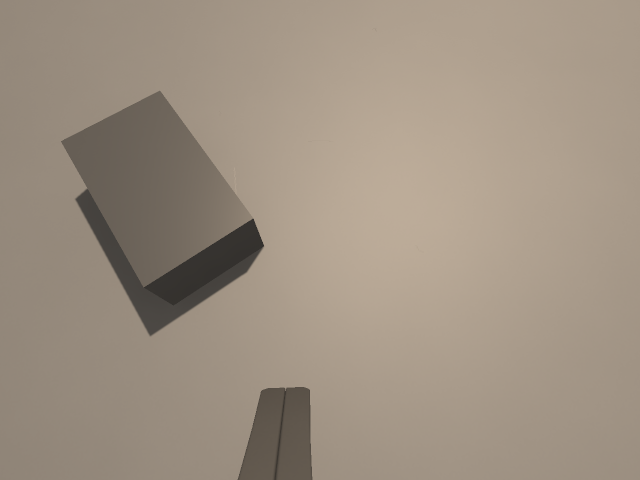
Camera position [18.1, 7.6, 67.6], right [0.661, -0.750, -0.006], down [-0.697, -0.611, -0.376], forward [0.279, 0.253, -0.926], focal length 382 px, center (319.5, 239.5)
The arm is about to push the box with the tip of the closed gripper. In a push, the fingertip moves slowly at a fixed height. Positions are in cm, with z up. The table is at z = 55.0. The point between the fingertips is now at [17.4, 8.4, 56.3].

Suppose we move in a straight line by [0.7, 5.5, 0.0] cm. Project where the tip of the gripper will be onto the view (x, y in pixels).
[173, 252]

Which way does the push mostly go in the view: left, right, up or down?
up

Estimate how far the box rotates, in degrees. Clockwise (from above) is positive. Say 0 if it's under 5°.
10
